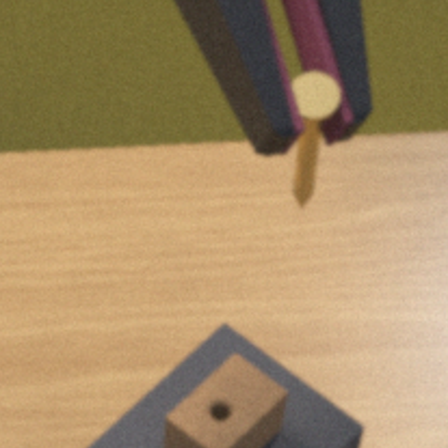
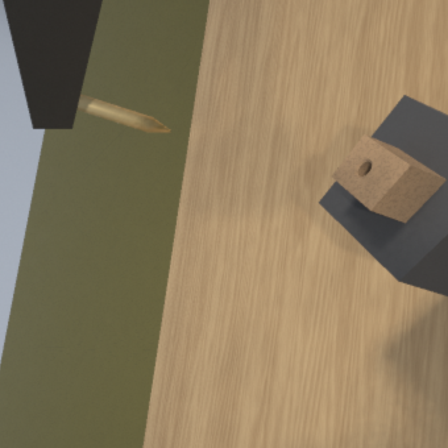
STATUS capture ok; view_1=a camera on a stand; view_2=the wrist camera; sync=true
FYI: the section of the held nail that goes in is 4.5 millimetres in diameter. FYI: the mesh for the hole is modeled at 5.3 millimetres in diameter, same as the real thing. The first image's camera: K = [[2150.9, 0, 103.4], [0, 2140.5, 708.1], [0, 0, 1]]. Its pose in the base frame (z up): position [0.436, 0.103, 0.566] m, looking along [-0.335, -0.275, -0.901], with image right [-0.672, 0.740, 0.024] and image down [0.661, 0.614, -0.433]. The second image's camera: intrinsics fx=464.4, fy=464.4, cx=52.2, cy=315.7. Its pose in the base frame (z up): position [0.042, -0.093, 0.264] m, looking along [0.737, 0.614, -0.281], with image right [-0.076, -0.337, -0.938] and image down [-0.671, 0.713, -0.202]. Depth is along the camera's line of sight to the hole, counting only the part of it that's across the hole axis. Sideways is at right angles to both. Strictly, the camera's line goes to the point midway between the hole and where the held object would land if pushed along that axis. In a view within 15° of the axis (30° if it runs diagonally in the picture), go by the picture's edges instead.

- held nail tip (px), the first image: (301, 207)
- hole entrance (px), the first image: (220, 410)
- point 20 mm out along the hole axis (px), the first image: (226, 363)
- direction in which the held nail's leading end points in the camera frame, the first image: [0.03, 0.27, 0.96]
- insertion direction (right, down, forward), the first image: [-0.02, 0.43, 0.90]
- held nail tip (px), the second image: (170, 131)
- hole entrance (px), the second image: (363, 168)
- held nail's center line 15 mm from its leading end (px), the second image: (124, 116)
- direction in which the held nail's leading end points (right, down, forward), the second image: [0.96, 0.26, 0.11]
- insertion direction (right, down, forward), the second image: [0.94, 0.20, 0.28]
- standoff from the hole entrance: 77.3 mm
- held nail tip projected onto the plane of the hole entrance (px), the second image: (359, 199)
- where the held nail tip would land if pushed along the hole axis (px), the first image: (267, 409)
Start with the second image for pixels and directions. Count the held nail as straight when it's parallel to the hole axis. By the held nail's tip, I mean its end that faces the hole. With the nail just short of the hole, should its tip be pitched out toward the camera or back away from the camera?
Back away from the camera
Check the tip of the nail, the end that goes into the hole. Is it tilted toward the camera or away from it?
Toward the camera
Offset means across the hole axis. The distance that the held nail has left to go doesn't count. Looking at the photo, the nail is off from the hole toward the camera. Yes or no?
Yes
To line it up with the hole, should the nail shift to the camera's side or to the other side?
the other side
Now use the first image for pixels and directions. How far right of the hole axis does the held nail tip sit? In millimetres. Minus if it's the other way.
11.4
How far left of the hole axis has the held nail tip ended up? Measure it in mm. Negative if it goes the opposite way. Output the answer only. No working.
-11.4
